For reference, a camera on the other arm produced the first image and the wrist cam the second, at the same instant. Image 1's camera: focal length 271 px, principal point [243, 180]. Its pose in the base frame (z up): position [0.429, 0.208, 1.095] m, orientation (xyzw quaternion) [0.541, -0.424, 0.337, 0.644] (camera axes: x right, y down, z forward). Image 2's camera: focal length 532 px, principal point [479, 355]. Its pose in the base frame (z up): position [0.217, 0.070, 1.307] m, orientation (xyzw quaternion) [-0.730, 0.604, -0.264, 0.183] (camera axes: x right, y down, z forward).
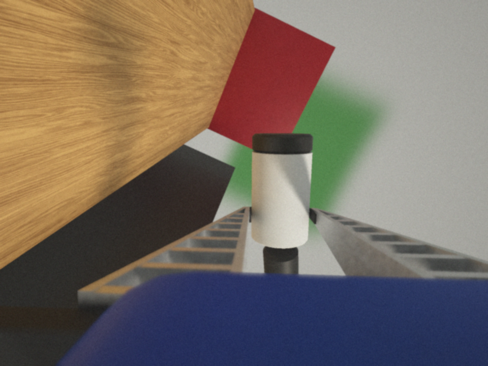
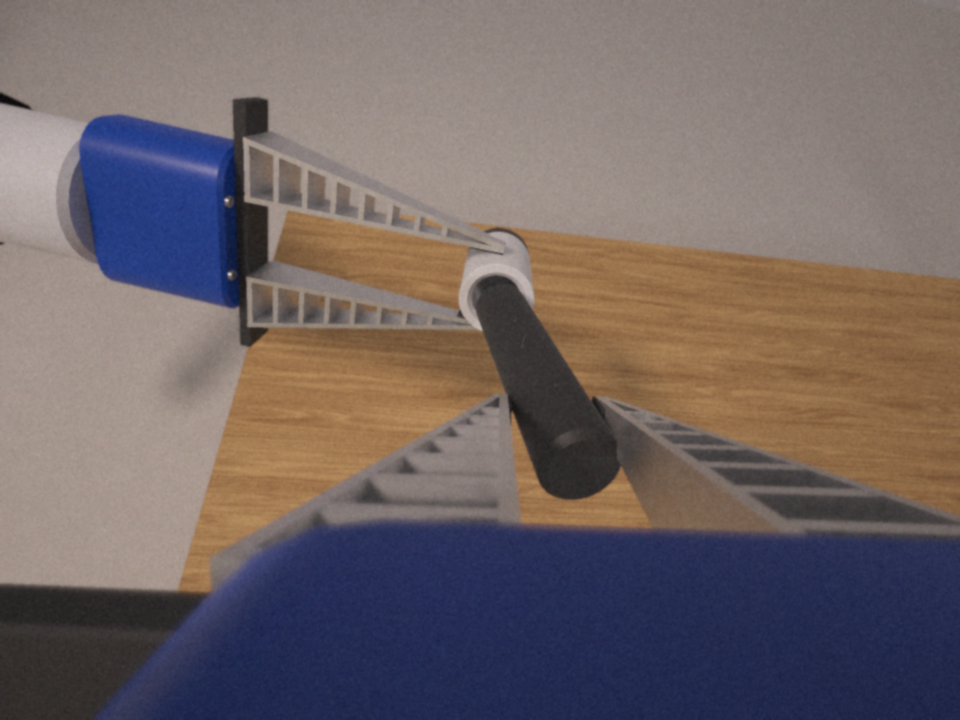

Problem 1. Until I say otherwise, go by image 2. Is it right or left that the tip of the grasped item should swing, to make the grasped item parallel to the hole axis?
right
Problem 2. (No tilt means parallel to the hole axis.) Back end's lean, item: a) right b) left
a
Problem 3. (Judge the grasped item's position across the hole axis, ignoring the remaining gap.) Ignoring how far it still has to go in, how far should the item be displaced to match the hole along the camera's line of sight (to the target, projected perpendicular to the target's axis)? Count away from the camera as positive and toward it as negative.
+0.8 mm
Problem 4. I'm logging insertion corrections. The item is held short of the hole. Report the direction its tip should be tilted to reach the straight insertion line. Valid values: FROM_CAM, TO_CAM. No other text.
TO_CAM
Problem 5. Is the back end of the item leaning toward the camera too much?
Yes
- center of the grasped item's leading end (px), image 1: [280, 248]
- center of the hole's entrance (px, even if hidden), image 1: [279, 236]
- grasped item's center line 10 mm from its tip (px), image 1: [280, 261]
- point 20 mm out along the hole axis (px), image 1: [278, 267]
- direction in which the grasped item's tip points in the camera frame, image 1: [-0.08, -0.93, -0.36]
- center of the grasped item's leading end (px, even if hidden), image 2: [500, 306]
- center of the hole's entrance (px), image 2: [496, 300]
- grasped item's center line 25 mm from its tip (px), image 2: [511, 329]
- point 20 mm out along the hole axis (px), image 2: [495, 319]
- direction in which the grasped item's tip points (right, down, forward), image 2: [-0.14, -0.43, 0.89]
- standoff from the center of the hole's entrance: 8.3 mm
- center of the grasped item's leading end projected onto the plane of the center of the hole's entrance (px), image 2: [500, 298]
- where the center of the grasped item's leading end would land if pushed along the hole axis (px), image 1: [280, 235]
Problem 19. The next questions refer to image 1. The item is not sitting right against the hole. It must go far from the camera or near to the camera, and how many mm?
Near to the camera, by 1.7 mm.
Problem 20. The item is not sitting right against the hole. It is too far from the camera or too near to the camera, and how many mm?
Too far from the camera, by 1.7 mm.
